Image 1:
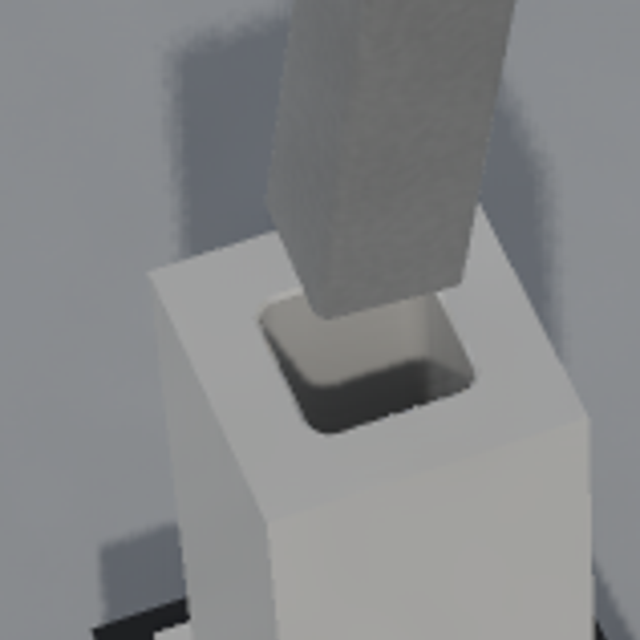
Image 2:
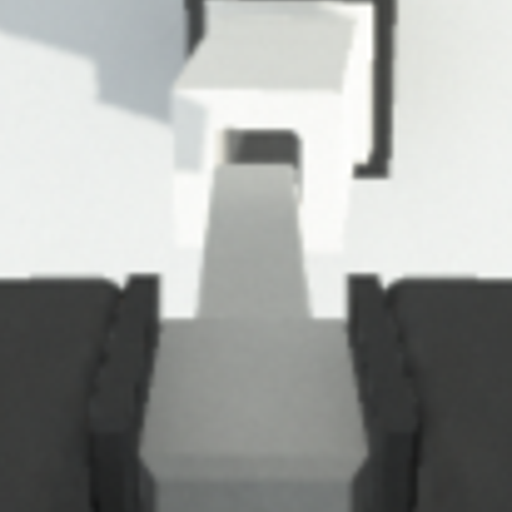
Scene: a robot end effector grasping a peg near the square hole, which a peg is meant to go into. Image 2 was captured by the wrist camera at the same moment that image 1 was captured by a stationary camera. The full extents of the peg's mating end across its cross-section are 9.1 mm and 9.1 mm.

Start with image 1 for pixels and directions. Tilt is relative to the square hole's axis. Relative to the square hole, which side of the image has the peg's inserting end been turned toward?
Left
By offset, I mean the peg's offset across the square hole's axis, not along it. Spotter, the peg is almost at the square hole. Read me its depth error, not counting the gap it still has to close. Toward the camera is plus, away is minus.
+0.9 mm
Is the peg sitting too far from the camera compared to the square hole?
No
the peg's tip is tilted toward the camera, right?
no
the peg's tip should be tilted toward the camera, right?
yes
